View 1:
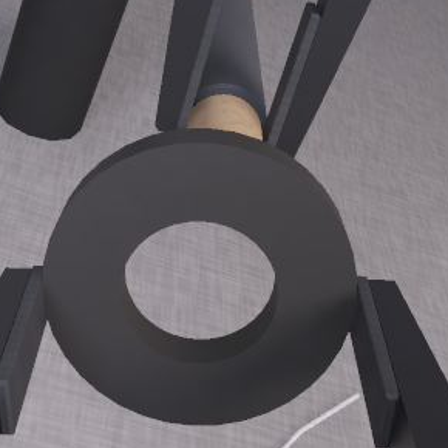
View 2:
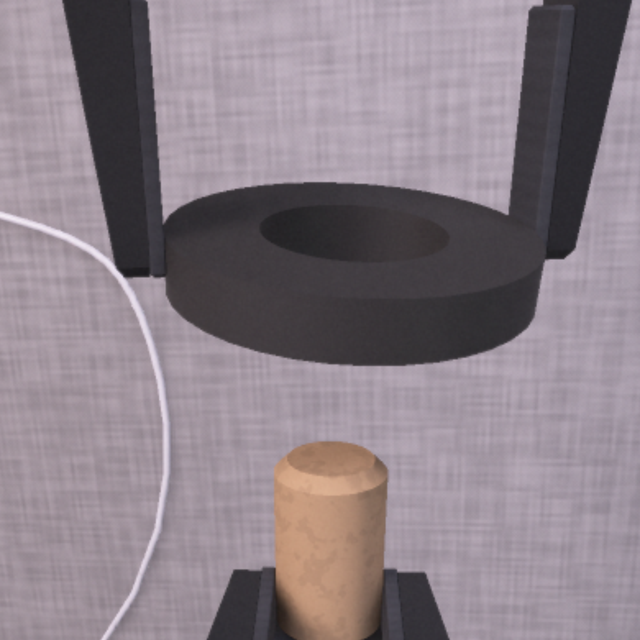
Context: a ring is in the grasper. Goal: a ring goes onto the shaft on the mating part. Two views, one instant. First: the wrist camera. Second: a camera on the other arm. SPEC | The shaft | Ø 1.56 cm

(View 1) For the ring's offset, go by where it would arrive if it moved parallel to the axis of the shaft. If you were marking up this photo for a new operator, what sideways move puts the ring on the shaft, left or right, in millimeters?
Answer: Right, 3.7 mm

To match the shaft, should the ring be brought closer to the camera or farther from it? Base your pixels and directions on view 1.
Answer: Closer

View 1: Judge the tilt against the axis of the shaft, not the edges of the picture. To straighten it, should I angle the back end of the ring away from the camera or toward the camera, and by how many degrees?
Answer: Away from the camera, 6 degrees
